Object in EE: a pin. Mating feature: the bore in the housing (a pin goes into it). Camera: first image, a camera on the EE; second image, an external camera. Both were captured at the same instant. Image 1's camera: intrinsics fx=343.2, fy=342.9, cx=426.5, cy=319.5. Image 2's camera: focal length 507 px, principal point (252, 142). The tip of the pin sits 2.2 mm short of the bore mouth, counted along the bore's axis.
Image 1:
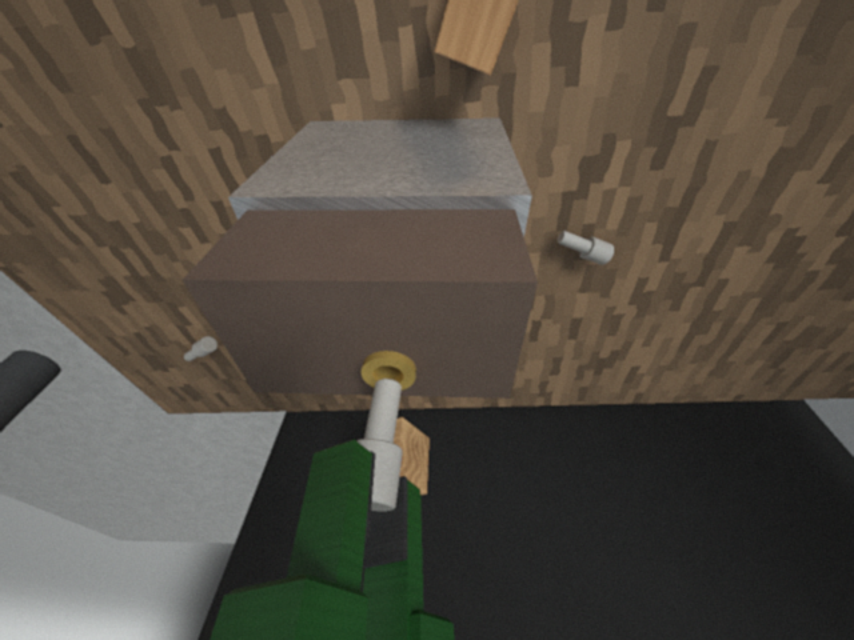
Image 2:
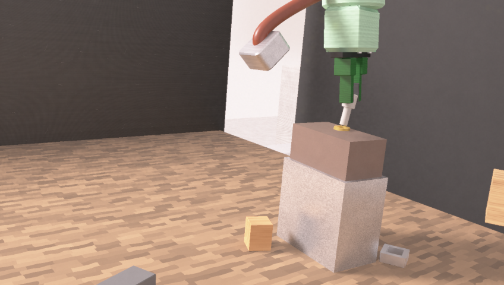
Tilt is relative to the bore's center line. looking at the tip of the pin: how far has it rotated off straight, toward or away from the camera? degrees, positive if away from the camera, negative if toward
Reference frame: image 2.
-4°

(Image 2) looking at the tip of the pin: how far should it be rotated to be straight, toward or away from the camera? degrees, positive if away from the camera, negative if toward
+4°
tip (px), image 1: (388, 384)
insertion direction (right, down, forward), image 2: [-0.08, 0.97, 0.22]
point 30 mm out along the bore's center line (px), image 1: (374, 464)
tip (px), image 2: (343, 125)
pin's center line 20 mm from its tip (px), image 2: (347, 108)
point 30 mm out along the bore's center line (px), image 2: (345, 101)

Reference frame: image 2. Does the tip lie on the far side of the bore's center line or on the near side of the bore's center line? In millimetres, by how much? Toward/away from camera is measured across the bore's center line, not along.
far side, 1.3 mm

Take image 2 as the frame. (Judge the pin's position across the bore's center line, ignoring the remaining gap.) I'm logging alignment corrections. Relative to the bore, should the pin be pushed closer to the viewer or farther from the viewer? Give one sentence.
It should be pushed closer to the viewer.
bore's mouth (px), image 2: (342, 127)
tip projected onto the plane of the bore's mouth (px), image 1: (389, 378)
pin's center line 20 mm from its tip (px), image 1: (378, 444)

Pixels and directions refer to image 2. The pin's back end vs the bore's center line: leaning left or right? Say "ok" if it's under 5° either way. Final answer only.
right

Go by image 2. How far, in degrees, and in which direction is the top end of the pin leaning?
8° to the right
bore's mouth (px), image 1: (388, 375)
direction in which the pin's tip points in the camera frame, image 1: [0.09, -0.78, 0.61]
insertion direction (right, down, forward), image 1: [0.04, -0.69, 0.72]
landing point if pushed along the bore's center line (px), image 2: (343, 127)
